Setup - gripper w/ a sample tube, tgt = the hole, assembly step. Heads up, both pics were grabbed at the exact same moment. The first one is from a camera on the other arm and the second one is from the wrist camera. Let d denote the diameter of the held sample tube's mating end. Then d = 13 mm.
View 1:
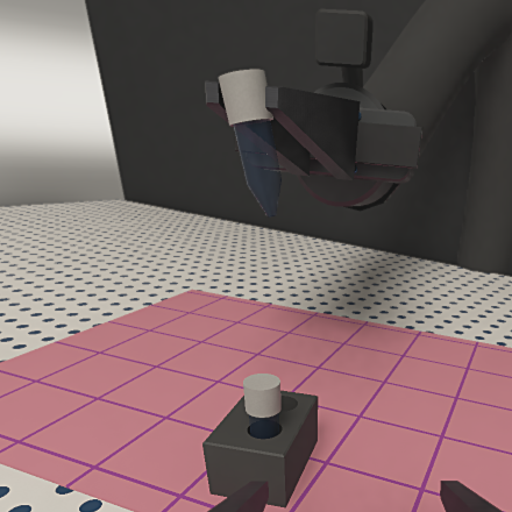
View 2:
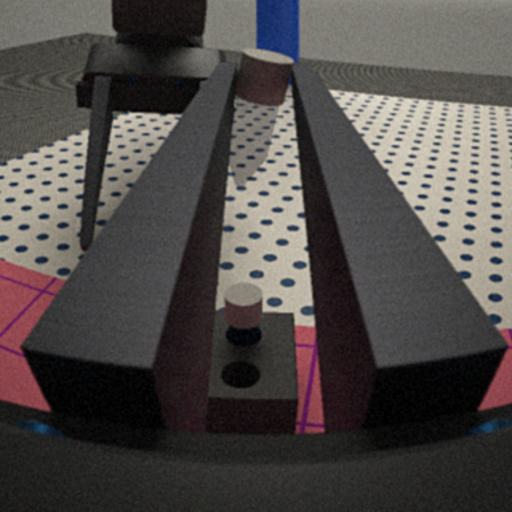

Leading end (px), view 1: (271, 216)
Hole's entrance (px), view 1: (282, 403)
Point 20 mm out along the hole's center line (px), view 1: (281, 367)
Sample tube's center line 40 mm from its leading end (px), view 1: (244, 87)
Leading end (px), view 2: (239, 184)
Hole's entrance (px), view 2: (240, 374)
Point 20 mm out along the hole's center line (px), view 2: (240, 341)
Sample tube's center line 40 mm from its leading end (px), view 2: (265, 67)
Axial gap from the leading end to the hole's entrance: 86.6 mm
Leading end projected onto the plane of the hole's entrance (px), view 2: (240, 365)
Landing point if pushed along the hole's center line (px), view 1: (279, 408)
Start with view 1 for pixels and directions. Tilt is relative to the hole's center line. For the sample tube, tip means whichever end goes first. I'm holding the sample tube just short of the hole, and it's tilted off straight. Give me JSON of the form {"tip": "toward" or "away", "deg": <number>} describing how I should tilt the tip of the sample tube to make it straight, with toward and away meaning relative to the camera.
{"tip": "away", "deg": 3}
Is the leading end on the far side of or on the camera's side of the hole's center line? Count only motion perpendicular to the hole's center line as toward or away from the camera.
Camera's side
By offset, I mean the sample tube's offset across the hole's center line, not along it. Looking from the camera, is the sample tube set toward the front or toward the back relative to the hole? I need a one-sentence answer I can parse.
It is set toward the front.
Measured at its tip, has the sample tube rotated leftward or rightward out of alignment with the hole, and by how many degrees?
Rightward, 11°
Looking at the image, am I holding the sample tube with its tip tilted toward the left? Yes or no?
No
